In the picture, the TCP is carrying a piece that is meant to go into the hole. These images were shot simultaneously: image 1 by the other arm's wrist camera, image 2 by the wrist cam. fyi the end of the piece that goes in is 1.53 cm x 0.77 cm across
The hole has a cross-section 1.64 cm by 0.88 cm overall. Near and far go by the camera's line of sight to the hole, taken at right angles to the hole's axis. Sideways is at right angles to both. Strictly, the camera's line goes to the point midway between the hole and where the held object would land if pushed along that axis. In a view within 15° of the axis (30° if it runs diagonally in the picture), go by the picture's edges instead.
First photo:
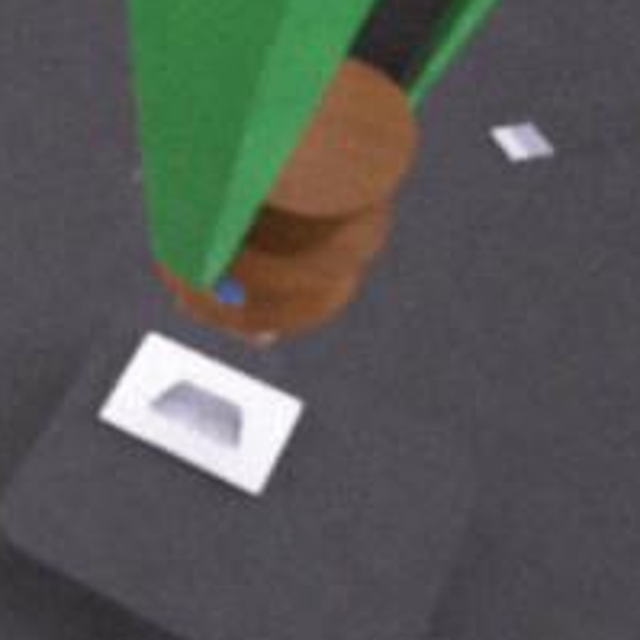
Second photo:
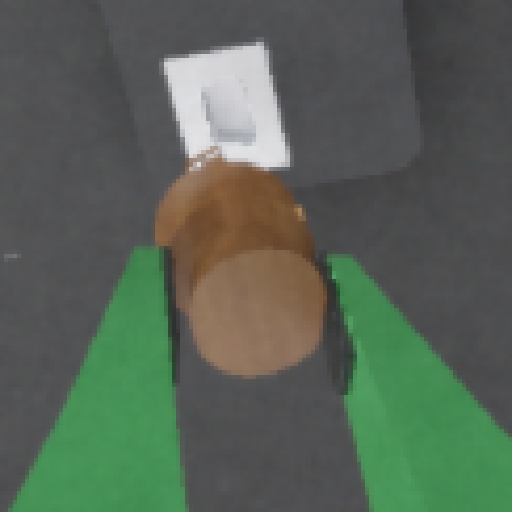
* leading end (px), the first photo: (230, 308)
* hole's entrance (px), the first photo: (201, 409)
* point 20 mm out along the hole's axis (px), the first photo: (233, 340)
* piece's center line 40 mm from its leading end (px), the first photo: (289, 163)
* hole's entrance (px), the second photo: (227, 114)
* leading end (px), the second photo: (208, 181)
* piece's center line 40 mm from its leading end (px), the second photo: (250, 289)
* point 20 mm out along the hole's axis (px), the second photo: (222, 160)
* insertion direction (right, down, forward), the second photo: [0.08, -0.54, 0.84]
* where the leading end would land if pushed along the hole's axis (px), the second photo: (216, 127)
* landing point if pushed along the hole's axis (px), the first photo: (194, 390)
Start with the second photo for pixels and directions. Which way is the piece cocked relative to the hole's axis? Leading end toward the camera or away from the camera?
away
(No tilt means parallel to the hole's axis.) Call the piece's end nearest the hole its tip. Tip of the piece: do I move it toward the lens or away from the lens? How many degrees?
Toward the lens, 5°
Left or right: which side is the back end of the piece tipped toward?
Right
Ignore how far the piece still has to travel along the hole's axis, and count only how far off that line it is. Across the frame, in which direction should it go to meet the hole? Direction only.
right
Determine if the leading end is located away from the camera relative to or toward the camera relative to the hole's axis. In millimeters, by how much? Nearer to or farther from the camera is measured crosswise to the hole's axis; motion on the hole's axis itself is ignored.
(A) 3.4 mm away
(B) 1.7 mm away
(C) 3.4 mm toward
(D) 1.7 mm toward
A
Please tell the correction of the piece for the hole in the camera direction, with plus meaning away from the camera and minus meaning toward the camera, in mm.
-3.4 mm
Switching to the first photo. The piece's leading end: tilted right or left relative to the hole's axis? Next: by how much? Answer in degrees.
right, 1°
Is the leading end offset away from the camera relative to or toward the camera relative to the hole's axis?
away
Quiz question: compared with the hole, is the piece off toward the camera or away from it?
Away from it
